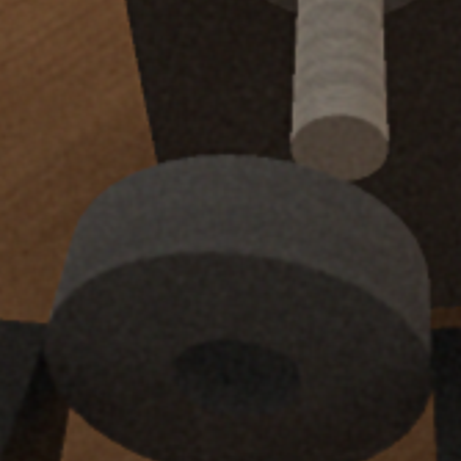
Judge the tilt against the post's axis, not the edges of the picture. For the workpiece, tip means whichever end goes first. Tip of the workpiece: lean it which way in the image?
Left
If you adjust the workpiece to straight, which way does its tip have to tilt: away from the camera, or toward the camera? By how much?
Toward the camera, 3 degrees
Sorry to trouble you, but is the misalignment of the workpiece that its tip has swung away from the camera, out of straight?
Yes
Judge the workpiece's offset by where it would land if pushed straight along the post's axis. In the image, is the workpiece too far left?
Yes
